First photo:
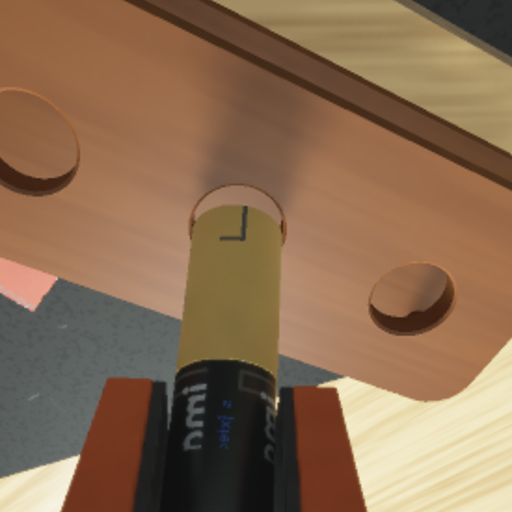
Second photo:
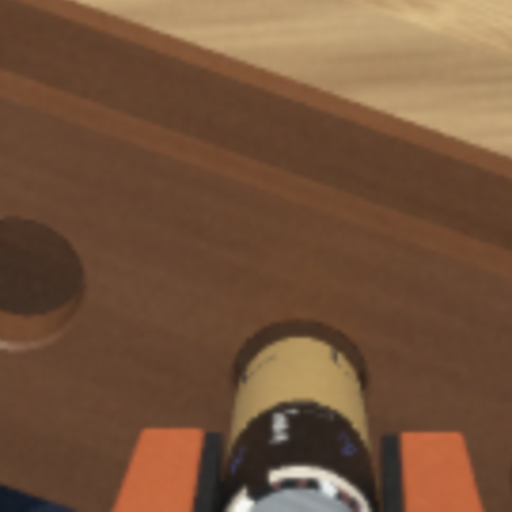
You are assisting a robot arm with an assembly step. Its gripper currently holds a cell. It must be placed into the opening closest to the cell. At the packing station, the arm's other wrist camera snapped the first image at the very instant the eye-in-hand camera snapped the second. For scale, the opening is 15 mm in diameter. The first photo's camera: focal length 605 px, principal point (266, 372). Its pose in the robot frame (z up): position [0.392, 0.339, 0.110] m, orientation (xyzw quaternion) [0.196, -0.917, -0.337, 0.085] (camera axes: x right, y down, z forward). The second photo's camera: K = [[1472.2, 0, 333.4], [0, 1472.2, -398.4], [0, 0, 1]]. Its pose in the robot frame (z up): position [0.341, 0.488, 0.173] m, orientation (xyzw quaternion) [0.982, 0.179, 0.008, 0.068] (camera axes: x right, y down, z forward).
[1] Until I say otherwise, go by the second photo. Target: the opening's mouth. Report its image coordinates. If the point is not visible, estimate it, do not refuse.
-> (299, 384)
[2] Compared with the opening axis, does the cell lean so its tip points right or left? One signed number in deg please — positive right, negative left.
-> -1
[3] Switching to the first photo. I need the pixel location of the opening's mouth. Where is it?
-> (237, 230)
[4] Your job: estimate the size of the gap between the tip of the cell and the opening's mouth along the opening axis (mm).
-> 2.6 mm
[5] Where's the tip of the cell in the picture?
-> (237, 234)
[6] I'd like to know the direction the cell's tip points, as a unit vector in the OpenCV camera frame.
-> [0.04, -0.89, 0.45]
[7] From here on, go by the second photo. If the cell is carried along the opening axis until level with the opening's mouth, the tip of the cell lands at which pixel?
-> (299, 390)
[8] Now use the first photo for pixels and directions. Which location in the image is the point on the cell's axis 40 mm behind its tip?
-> (219, 475)
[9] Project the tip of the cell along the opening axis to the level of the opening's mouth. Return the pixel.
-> (237, 226)
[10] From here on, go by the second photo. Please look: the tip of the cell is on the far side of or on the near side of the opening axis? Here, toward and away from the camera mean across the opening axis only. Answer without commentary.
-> far side
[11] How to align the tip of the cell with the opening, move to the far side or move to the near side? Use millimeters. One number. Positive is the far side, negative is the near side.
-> -0.7
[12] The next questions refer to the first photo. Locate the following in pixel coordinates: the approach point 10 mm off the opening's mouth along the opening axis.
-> (237, 261)
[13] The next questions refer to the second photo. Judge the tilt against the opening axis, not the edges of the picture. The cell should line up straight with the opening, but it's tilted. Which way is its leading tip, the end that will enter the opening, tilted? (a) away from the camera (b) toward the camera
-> a
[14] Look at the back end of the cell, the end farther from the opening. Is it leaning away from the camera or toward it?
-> Toward it
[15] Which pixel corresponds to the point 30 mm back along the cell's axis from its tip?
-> (299, 495)
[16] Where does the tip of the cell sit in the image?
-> (299, 406)
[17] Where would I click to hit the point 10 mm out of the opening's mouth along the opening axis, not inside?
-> (296, 446)
